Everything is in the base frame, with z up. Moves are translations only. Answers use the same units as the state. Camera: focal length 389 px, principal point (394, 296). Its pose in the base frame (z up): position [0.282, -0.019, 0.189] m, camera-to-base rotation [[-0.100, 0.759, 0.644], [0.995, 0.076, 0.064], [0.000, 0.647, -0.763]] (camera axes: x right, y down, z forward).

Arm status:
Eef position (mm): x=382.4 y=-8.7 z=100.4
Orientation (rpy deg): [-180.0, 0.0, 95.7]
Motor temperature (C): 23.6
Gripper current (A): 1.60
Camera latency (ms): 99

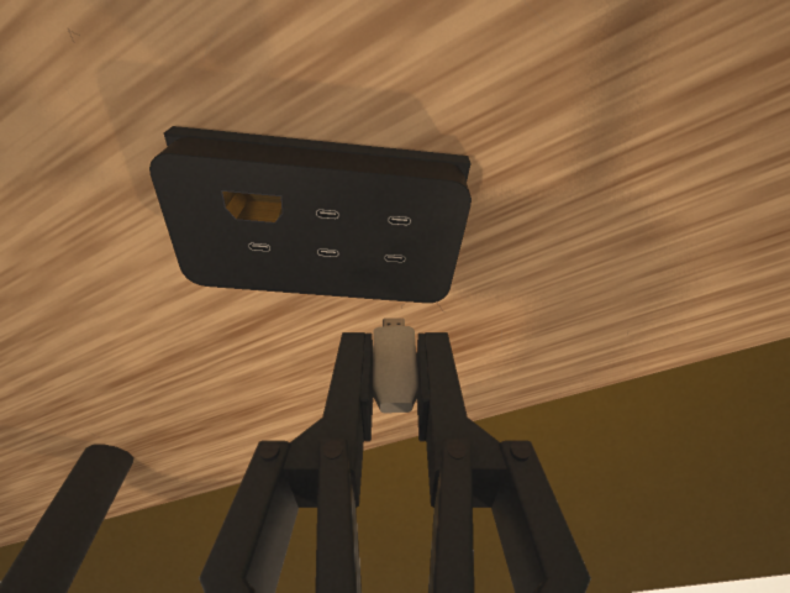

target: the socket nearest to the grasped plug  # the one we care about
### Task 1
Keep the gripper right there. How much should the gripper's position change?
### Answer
x=0.0 y=0.0 z=0.0
